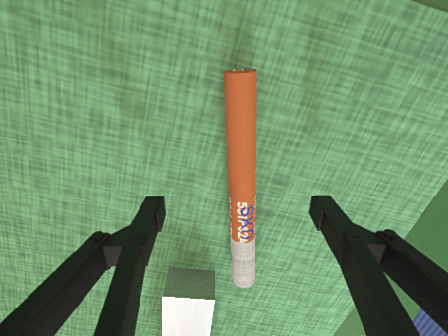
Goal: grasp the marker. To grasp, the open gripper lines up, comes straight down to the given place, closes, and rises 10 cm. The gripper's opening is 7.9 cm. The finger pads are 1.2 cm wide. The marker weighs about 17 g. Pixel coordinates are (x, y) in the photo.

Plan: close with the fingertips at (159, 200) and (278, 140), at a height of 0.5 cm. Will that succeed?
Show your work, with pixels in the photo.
Way in: clear.
The fingers overlap it by 1.1 cm from their tips.
Width at the pads: 1.9 cm
Once gripped, the pads press on it head-on.
Weight: about 17 g
Center of mass: (242, 194), 2.2 cm horizontally from the middle of where it's gripped
The pads can hold that.
Answer: Yes.
